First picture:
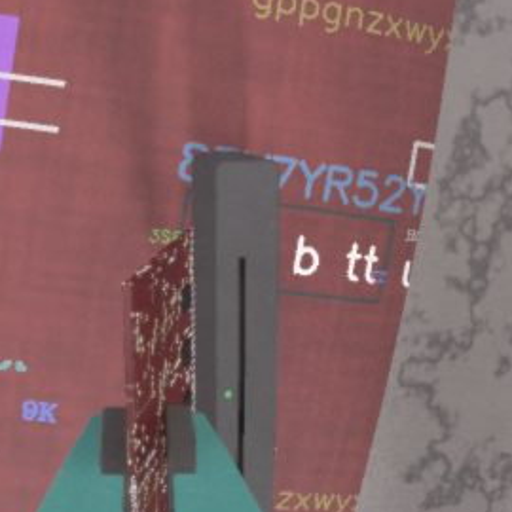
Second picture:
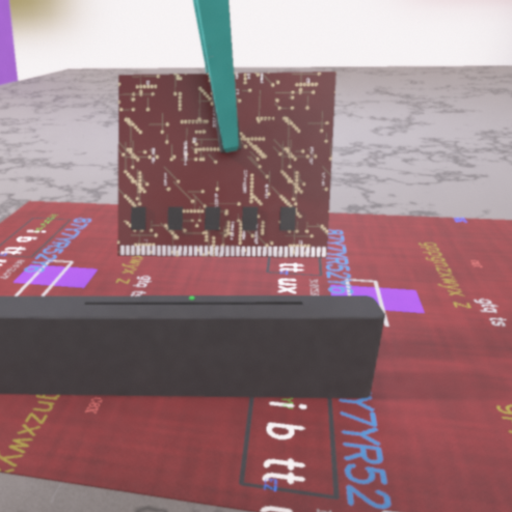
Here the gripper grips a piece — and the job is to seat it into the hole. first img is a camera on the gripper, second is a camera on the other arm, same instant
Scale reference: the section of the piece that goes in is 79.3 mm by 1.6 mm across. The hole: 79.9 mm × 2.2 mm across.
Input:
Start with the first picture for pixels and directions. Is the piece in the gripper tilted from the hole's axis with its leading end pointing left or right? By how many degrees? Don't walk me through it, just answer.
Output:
21° right
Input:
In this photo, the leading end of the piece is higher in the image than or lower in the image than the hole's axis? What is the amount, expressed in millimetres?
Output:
10.7 mm higher
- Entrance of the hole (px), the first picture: x=241, y=392
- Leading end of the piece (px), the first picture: x=191, y=374
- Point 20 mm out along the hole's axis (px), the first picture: x=259, y=418
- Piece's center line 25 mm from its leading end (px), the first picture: x=173, y=406
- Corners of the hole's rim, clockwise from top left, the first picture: x=238, y=261, x=245, y=261, x=242, y=509, x=235, y=510
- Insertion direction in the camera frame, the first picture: [-0.13, -0.17, 0.98]
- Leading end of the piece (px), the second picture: x=220, y=256
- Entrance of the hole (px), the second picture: x=192, y=303
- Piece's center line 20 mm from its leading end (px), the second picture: x=222, y=203
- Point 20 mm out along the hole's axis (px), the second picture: x=192, y=252
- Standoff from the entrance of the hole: 11.6 mm
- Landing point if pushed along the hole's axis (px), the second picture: x=219, y=284
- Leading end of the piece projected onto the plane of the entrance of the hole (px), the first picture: x=183, y=360
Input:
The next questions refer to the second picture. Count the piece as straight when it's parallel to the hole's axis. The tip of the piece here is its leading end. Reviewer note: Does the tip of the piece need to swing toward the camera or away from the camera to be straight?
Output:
The tip needs to swing 21° away from the camera.
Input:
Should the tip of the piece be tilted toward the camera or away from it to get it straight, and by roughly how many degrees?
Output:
Away from the camera, 21°
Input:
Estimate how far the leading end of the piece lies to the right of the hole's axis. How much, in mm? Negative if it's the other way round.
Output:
10.2
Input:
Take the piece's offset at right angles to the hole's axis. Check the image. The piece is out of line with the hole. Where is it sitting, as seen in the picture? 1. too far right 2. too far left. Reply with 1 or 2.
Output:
1
